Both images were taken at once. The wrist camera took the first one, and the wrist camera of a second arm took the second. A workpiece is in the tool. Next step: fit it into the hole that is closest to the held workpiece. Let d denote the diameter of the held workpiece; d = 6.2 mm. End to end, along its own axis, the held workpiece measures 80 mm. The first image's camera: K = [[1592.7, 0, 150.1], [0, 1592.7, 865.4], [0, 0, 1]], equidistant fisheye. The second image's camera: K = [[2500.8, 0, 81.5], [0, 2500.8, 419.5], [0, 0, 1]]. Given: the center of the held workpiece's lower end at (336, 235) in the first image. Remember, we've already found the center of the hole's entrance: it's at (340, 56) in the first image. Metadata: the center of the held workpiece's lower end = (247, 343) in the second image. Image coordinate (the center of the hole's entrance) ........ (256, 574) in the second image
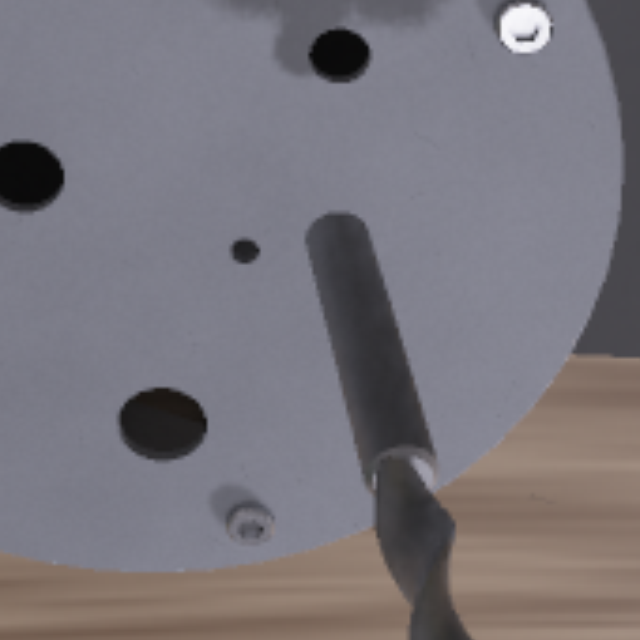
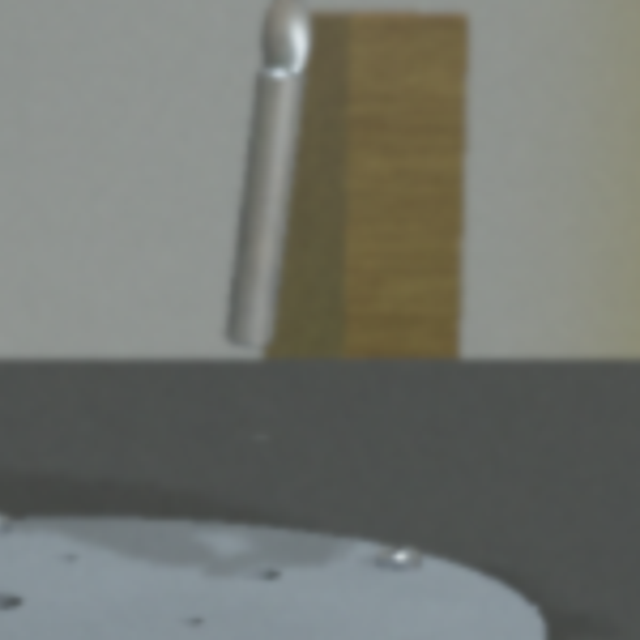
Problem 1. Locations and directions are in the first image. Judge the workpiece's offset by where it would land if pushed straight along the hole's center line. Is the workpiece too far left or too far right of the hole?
left
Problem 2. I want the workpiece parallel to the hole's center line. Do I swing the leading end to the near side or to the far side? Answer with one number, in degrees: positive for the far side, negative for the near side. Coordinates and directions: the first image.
6
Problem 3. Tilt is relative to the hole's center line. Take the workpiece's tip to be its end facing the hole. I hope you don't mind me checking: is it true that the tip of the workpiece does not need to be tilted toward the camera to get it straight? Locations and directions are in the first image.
Yes
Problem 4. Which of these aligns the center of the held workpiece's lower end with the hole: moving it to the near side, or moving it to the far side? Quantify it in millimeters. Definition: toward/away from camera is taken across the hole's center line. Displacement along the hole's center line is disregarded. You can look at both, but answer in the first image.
6 mm to the near side
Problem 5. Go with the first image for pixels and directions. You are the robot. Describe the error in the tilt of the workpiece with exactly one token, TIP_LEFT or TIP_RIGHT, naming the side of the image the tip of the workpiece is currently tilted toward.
TIP_LEFT
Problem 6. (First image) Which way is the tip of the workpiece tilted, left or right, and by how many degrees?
Left, 5 degrees
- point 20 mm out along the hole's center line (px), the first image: (352, 126)
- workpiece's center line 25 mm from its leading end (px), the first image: (380, 395)
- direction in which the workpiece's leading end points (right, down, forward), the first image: [-0.07, -0.82, 0.56]
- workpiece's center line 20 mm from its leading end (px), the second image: (265, 192)
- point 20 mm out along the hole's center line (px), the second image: (258, 428)
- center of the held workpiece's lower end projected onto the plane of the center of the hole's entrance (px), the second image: (244, 585)
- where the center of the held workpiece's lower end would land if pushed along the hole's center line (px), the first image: (319, 105)
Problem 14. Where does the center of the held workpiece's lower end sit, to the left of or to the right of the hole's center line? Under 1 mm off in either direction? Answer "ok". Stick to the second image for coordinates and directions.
left
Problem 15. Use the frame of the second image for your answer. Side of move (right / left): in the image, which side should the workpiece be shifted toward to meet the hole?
Right
